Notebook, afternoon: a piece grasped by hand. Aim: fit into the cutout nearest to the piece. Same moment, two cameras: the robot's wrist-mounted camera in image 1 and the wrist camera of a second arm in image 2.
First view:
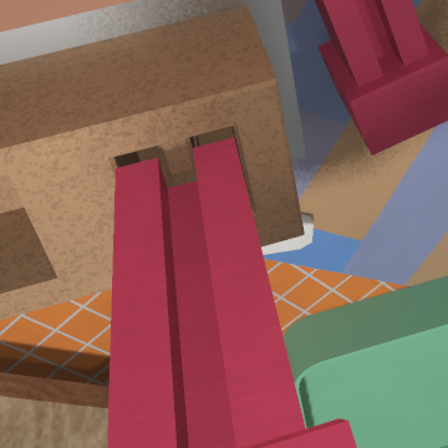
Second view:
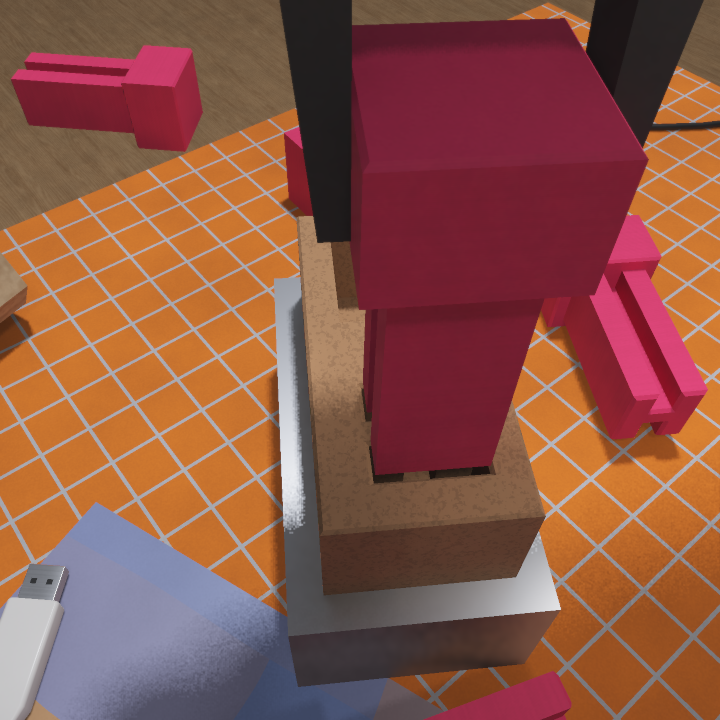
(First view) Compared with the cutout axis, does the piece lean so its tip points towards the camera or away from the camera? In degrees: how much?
0°
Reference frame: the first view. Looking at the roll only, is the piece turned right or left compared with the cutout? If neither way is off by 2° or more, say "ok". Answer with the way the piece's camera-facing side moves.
ok
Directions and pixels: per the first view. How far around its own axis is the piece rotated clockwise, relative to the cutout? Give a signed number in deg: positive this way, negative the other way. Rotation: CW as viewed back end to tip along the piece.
0
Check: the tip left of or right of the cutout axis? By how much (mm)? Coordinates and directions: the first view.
0.0 mm
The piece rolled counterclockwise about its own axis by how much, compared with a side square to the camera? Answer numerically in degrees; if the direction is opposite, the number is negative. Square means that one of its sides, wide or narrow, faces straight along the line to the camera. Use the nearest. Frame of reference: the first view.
7
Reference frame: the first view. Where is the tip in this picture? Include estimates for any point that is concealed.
(187, 192)
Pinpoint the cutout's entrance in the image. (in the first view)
(187, 188)
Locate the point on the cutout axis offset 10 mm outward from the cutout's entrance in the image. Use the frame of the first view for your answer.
(191, 221)
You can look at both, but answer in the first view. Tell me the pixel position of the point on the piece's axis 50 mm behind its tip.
(216, 429)
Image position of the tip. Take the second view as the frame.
(423, 424)
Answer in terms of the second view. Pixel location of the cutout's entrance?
(423, 427)
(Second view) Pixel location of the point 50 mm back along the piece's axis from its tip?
(447, 277)
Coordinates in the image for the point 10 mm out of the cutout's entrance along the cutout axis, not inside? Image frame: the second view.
(427, 403)
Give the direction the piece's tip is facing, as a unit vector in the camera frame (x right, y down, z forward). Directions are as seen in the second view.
[-0.02, 0.62, 0.79]
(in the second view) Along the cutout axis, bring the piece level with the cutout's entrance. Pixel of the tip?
(423, 427)
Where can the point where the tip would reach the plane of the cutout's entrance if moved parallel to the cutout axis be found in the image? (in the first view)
(187, 188)
